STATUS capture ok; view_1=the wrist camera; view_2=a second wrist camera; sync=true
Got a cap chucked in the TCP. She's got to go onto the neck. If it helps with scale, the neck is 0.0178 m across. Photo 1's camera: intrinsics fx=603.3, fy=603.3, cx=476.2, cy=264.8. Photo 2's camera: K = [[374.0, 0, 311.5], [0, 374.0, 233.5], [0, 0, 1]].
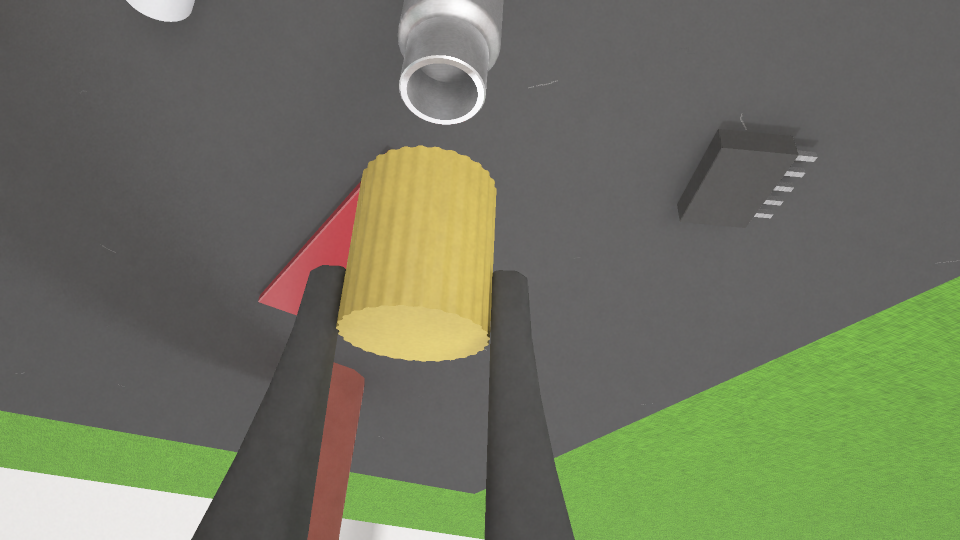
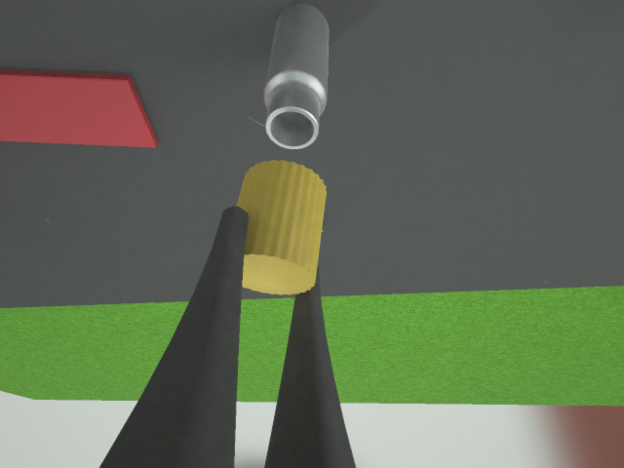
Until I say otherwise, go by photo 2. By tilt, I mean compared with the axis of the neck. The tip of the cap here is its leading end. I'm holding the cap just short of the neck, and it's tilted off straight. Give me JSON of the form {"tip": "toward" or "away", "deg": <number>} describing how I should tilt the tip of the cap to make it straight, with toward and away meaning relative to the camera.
{"tip": "away", "deg": 4}

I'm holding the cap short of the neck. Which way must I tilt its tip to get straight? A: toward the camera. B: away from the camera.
B

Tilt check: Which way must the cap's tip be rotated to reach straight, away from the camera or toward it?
The tip must be rotated 4° away from the camera.

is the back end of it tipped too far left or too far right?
left

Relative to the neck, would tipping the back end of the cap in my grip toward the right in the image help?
Yes

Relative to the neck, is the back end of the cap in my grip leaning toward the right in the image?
No
